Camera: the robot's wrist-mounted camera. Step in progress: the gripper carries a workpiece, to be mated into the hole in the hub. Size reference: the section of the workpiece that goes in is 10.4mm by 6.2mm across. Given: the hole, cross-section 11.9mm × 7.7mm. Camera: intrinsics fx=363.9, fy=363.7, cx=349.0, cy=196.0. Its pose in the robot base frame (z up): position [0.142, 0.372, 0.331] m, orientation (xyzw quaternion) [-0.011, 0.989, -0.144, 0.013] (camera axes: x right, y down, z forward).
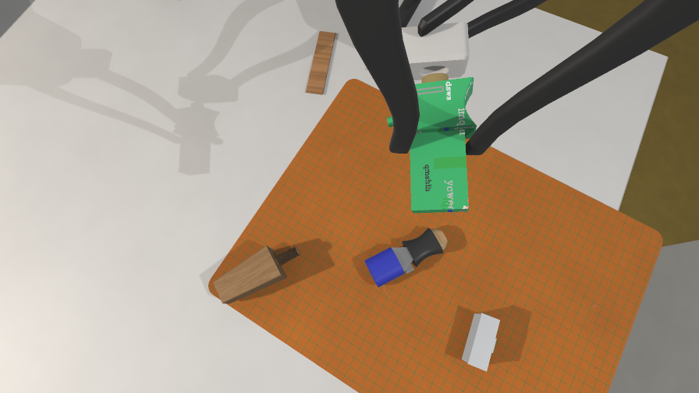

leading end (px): [434, 76]
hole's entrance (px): [433, 71]
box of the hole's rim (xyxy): [419, 66, 447, 75]
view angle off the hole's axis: 60°
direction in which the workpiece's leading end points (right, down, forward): [0.01, -0.98, 0.19]
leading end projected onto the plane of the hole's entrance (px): [434, 56]
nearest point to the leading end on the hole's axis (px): [434, 90]

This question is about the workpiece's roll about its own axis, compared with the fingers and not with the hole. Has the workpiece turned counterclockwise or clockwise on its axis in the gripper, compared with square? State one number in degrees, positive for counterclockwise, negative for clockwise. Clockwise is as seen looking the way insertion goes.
16

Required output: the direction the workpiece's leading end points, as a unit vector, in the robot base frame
[0.01, -1.00, 0.10]

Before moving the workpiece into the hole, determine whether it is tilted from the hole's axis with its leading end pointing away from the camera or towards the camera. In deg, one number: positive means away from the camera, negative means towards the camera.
0

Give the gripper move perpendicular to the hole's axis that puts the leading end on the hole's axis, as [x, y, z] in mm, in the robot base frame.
[-2.1, -1.1, -11.3]

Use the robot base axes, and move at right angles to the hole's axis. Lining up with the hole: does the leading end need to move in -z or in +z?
-z

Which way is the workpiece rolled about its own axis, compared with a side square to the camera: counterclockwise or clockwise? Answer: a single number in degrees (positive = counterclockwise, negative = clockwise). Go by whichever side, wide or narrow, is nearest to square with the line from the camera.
2

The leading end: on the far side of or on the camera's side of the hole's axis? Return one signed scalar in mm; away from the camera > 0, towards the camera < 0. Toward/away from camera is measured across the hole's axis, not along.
-12
